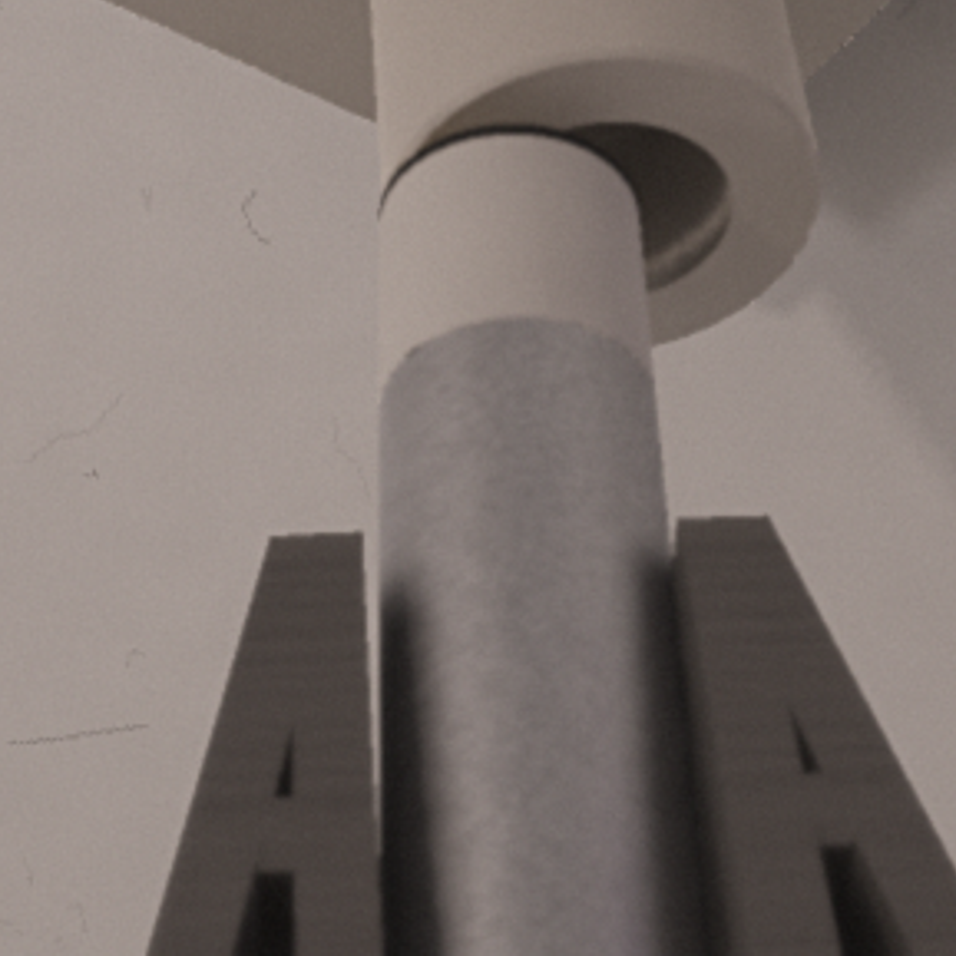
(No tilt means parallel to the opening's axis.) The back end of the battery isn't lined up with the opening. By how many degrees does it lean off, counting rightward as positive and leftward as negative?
-2°
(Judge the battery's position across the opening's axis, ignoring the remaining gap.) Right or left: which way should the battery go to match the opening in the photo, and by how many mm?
Right, 5.3 mm
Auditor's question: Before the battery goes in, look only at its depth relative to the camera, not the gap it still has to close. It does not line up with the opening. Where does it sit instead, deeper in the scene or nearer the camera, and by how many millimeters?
Nearer the camera, 3.1 mm
